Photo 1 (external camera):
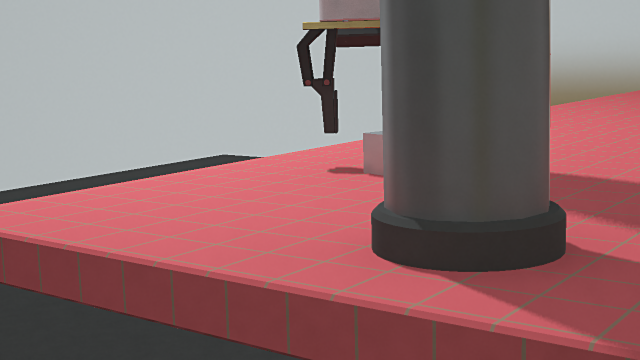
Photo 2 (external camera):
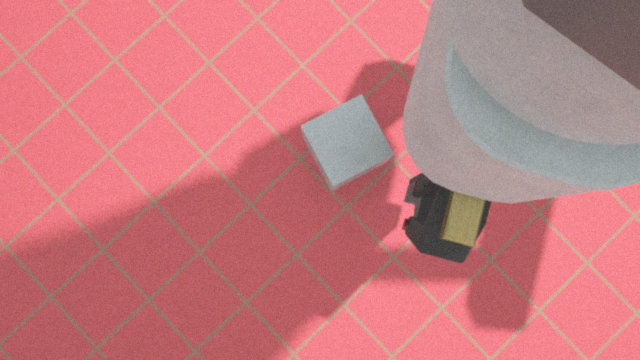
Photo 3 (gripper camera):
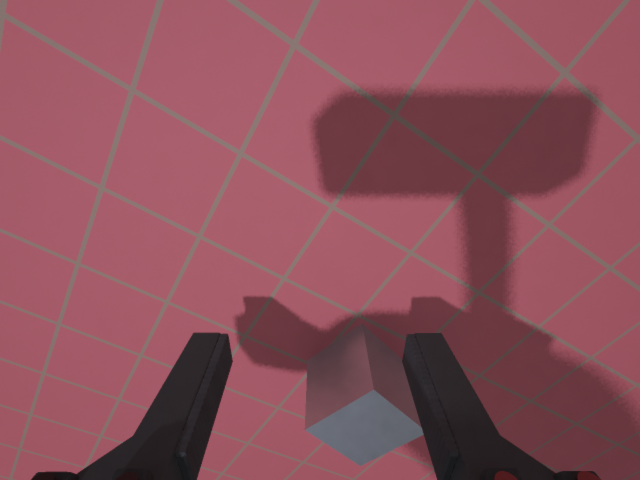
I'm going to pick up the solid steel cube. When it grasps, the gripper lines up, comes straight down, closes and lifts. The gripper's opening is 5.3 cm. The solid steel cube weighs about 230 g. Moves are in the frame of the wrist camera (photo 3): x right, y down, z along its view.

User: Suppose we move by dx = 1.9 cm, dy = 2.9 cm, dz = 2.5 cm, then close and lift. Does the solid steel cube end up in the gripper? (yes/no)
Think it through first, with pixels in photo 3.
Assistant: Open fingertips: (298, 399) and (435, 399)
Their height above the table: 1.9 cm
Way in: clear.
The fingers overlap it by 1.2 cm from their tips.
Width at the pads: 4.3 cm
Once gripped, the pads press on it head-on.
Weight: about 230 g
Center of mass: (361, 392), 0.1 cm horizontally from the middle of where it's gripped
The pads can hold that.
Answer: yes
